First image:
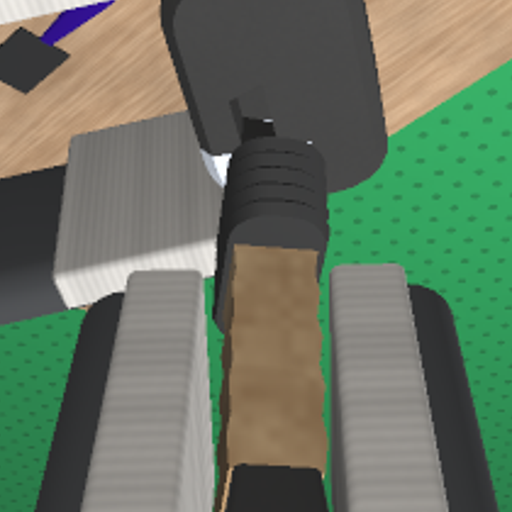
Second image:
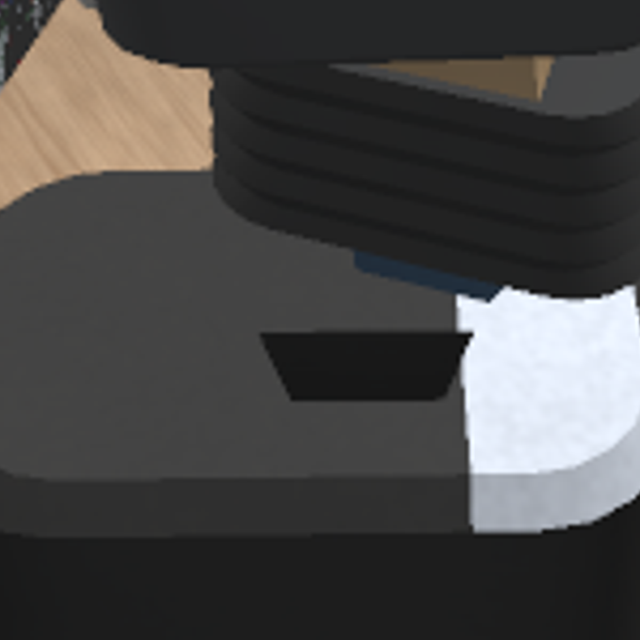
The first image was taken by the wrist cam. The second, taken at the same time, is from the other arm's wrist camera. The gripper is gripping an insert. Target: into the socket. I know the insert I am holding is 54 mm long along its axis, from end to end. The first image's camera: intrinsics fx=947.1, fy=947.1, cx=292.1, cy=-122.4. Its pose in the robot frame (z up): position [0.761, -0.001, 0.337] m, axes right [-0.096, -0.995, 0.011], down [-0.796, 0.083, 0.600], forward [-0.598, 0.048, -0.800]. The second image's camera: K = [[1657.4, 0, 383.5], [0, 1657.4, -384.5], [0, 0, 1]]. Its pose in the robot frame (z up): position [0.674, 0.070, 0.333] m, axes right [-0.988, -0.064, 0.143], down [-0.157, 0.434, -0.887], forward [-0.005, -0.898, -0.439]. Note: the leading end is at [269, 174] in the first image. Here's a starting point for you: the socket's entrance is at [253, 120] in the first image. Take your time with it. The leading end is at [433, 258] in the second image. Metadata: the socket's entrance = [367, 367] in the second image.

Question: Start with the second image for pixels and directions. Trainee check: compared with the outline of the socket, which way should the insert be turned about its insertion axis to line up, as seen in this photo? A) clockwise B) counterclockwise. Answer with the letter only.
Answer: B
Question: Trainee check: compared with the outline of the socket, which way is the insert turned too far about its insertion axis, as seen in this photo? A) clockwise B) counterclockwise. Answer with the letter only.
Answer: A
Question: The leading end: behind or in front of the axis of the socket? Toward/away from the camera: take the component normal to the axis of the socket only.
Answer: behind
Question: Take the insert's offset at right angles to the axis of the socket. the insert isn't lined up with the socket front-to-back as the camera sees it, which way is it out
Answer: back, away from the camera
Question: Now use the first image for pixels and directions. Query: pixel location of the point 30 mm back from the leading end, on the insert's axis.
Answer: [269, 424]
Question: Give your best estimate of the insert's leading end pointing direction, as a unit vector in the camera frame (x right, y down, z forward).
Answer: [-0.02, -0.49, 0.87]
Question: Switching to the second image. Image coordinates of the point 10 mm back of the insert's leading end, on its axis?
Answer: [438, 101]
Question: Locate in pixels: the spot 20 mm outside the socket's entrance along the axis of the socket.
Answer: [370, 51]
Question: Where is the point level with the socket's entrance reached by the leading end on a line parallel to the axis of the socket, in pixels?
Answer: [430, 344]
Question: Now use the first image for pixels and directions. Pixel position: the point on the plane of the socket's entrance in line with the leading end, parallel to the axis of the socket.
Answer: [269, 138]
